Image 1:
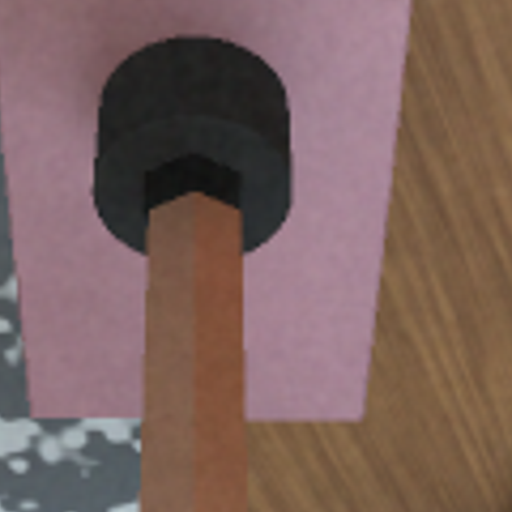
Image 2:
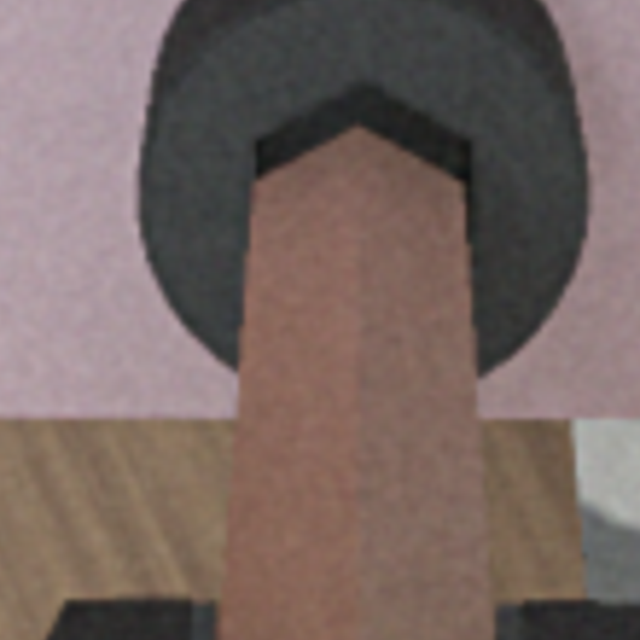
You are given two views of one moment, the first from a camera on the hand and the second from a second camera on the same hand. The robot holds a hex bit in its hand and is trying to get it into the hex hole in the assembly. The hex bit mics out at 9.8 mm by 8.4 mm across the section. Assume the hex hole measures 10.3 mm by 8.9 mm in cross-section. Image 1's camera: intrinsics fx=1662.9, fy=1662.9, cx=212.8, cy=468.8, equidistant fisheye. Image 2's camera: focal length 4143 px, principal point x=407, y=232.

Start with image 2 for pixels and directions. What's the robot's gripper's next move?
It's lined up and straight, so guide it straight in.
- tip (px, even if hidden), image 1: x=194, y=226
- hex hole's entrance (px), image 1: x=192, y=196
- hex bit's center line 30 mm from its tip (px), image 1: x=193, y=477
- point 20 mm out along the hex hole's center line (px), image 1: x=190, y=349
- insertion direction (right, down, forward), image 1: [0.00, -0.78, 0.63]
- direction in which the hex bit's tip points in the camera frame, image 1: [0.00, -0.77, 0.63]
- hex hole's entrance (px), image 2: x=363, y=202
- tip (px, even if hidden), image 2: x=358, y=235
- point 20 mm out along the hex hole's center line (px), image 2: x=366, y=373
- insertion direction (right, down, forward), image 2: [-0.01, -0.33, 0.95]
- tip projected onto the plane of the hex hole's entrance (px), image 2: x=357, y=202
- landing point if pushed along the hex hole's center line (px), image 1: x=195, y=196
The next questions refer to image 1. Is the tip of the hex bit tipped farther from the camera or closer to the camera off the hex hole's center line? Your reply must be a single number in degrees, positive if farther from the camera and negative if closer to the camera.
0.3
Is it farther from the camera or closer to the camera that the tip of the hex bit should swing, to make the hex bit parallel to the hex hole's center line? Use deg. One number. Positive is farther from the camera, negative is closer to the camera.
-0.3
